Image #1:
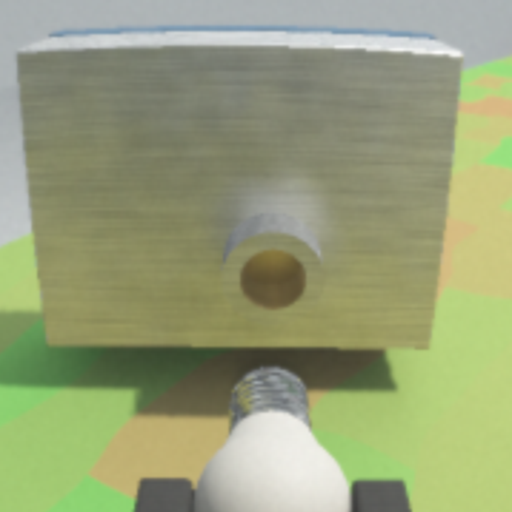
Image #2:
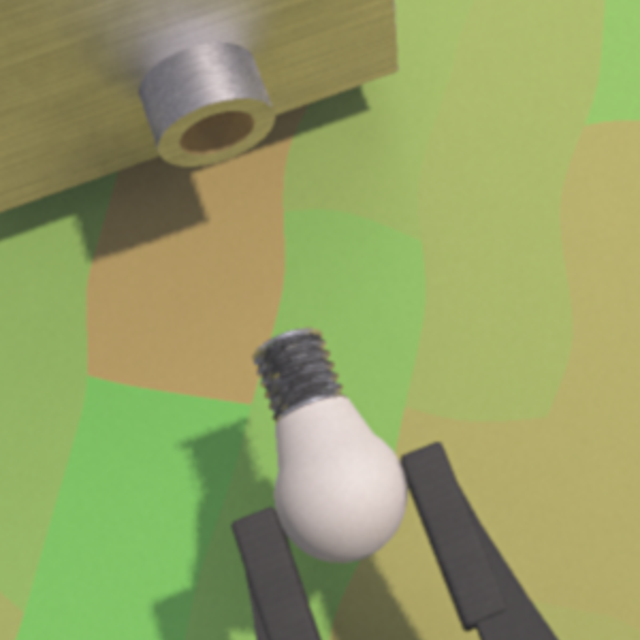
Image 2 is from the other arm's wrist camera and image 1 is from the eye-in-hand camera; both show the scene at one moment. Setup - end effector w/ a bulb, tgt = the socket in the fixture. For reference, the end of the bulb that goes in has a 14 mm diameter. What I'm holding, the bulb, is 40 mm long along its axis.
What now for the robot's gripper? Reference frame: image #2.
Move the bulb 1.3 mm right and 3.1 mm closer to the camera. Then push it straight in.
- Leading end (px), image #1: [269, 399]
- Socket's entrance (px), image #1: [273, 280]
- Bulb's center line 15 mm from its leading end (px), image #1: [270, 450]
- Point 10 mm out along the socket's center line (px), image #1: [273, 299]
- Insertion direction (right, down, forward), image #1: [-0.01, -0.50, 0.87]
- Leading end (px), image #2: [286, 344]
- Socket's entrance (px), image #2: [217, 133]
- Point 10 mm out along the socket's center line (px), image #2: [233, 176]
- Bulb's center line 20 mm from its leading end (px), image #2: [323, 446]
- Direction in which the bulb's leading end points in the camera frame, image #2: [-0.36, -0.84, 0.41]
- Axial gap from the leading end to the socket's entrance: 44.1 mm
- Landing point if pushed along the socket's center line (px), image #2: [213, 142]
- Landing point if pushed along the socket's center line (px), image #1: [267, 292]
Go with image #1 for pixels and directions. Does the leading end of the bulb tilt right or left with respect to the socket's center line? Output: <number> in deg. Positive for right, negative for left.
0
